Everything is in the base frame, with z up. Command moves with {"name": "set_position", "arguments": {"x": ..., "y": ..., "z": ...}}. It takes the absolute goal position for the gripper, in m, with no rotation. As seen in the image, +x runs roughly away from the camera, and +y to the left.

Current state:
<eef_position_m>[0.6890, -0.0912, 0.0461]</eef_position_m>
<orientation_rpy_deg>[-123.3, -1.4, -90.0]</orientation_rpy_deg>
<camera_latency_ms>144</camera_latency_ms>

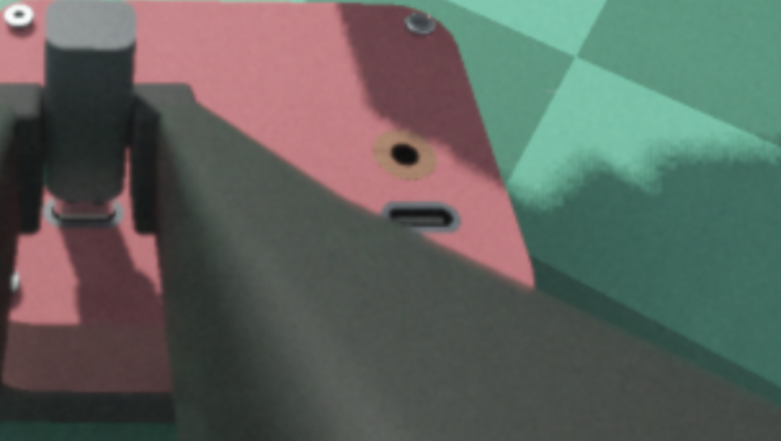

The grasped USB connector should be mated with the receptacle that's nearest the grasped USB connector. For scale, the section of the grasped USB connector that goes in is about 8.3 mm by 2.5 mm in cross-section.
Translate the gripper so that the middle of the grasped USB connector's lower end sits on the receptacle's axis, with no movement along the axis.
{"name": "set_position", "arguments": {"x": 0.6893, "y": -0.0912, "z": 0.0461}}

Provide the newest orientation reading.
[-123.3, -1.4, -90.0]

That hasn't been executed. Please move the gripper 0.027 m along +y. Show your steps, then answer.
Now at [0.6890, -0.0912, 0.0461]
Move by [0.0000, 0.0270, 0.0000]
x: 0.6890 + 0.0000 = 0.6890
y: -0.0912 + 0.0270 = -0.0642
z: 0.0461 + 0.0000 = 0.0461
=> {"name": "set_position", "arguments": {"x": 0.6890, "y": -0.0642, "z": 0.0461}}
